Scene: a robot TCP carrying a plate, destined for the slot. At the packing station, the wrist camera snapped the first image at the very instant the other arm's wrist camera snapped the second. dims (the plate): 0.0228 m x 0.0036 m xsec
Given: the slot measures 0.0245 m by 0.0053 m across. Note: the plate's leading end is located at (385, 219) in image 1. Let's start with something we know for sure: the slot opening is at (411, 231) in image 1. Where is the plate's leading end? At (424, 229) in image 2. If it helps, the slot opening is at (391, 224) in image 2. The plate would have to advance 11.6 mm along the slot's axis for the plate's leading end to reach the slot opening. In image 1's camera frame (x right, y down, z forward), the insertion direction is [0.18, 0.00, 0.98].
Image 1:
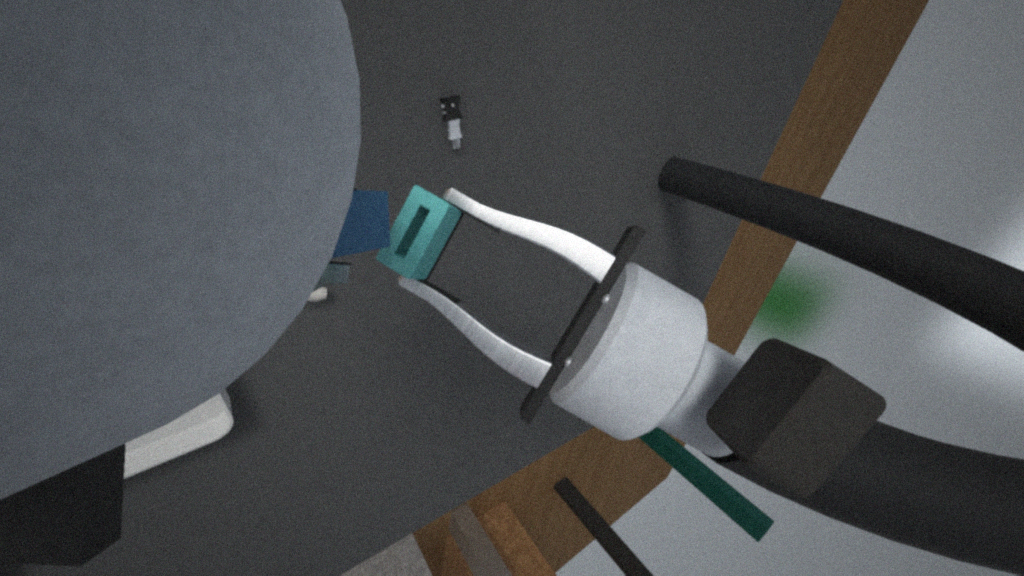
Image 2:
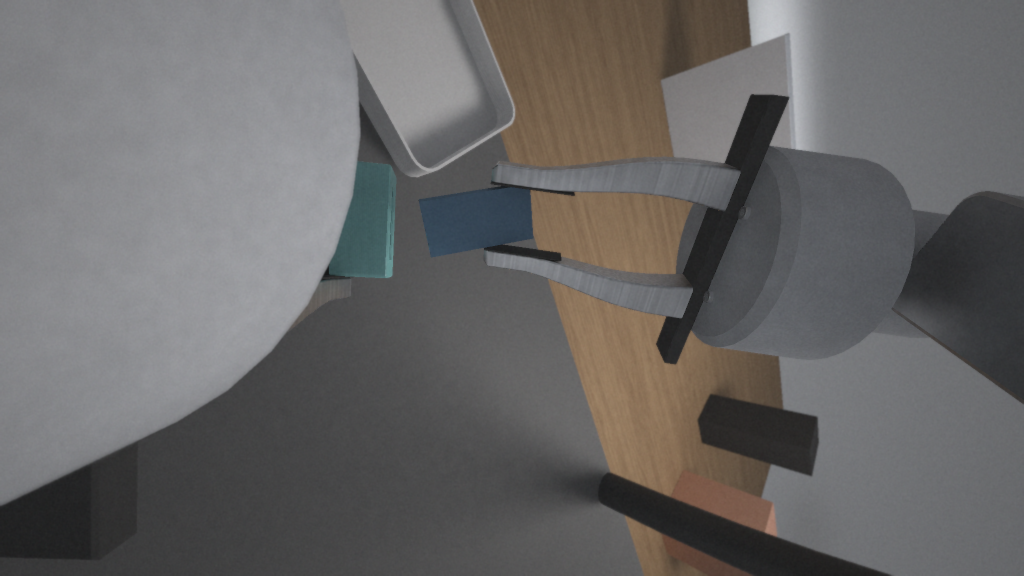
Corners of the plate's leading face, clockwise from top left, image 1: (380, 191), (387, 191), (390, 246), (383, 245)
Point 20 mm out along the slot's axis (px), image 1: (389, 224)
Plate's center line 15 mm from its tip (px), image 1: (362, 221)
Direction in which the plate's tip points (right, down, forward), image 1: [0.29, -0.22, 0.93]
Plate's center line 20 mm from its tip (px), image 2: (475, 220)
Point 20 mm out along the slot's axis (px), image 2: (447, 228)
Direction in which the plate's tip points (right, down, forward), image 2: [-0.97, 0.20, -0.16]
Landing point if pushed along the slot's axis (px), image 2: (393, 227)
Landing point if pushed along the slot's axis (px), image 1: (398, 223)
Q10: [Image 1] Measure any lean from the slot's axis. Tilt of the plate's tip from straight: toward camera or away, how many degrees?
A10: Toward, 2°
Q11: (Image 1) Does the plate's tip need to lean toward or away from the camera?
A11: It needs to lean away from the camera.
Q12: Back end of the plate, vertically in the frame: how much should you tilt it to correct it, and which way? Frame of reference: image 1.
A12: 14°, up
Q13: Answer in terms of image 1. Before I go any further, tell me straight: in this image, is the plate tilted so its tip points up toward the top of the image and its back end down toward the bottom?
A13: Yes
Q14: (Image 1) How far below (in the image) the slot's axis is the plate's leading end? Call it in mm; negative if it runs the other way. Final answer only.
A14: -2
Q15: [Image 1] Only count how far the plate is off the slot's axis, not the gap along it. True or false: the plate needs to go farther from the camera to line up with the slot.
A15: False
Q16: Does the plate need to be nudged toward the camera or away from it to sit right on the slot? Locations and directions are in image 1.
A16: Toward it
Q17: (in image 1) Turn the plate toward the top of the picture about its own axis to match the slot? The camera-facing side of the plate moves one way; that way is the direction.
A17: No
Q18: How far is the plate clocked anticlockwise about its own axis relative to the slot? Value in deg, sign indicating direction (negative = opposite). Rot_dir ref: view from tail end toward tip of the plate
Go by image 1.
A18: 26
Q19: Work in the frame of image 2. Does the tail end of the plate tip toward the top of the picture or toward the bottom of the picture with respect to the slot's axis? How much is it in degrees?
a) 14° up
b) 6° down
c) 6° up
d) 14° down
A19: a
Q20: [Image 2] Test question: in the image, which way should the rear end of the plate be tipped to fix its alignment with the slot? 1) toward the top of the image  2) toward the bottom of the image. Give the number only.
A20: 2
